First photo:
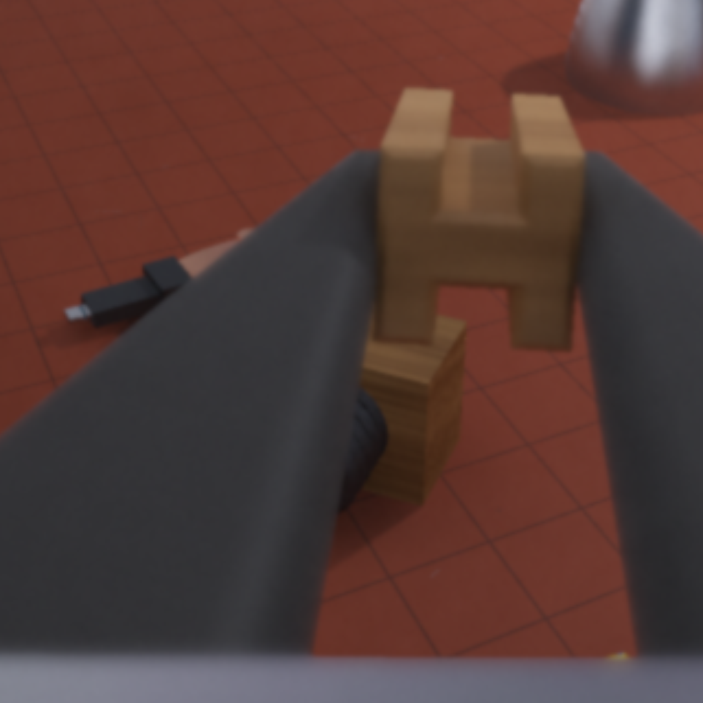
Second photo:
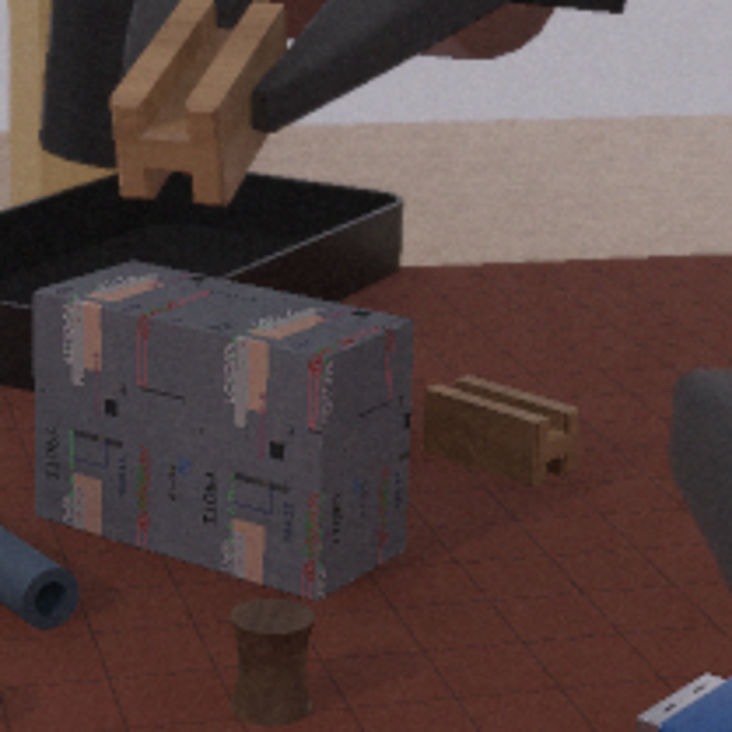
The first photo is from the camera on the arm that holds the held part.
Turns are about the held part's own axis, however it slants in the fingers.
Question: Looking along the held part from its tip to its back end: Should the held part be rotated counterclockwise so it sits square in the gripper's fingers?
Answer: No
